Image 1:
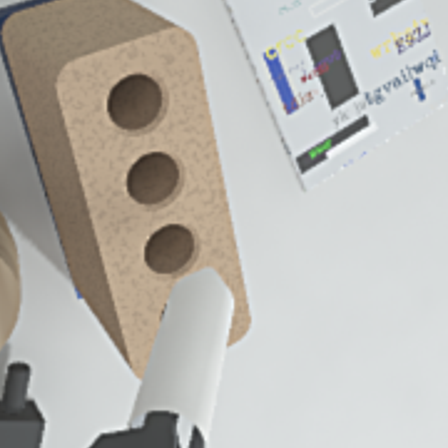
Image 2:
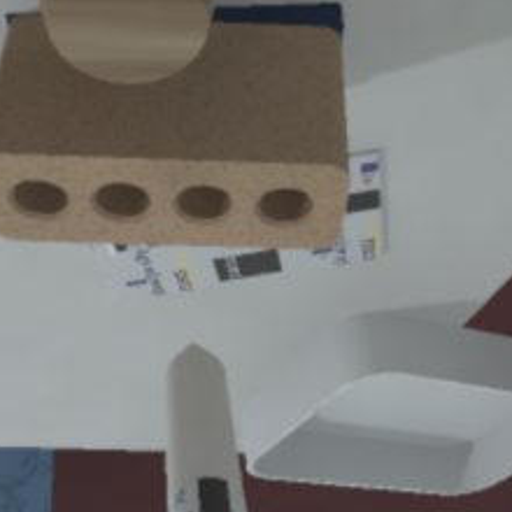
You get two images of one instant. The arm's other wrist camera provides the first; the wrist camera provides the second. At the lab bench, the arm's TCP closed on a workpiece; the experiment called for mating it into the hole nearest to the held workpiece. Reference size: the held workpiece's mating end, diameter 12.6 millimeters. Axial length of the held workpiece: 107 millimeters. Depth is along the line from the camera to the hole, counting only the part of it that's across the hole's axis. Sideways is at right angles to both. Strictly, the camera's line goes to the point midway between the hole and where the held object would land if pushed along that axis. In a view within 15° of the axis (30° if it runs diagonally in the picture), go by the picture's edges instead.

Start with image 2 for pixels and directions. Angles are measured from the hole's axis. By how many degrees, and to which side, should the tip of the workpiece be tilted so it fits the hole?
4° to the right

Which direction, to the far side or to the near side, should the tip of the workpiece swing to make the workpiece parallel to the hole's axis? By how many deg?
Near side, 32°

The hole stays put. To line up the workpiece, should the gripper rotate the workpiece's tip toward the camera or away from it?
Rotate the tip 32° toward the camera.

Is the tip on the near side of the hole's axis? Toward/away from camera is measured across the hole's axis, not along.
Yes
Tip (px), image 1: (208,273)
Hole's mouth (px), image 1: (154,180)
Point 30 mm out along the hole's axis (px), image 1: (206,229)
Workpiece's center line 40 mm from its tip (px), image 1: (177,392)
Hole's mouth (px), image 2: (204,206)
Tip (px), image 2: (193,349)
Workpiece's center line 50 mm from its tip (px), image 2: (205,496)
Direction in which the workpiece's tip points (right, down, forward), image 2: [-0.13, -0.37, 0.92]
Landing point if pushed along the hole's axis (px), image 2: (204,188)
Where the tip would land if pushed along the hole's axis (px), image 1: (128,190)

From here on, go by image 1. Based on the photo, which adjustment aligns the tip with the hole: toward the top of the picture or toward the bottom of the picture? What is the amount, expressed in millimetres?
Up, 6.3 mm

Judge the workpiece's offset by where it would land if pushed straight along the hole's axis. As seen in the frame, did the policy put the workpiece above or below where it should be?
Below
